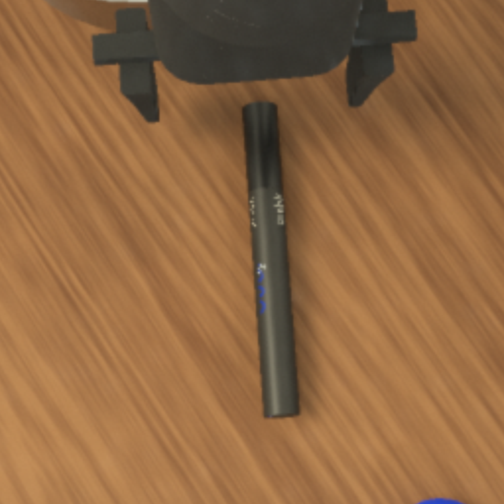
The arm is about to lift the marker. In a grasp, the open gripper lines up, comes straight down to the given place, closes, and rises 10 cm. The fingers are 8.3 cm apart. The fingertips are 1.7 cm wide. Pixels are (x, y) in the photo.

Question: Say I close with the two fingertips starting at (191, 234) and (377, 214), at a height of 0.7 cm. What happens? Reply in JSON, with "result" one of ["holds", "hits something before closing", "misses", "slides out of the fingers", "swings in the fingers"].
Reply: {"result": "holds"}
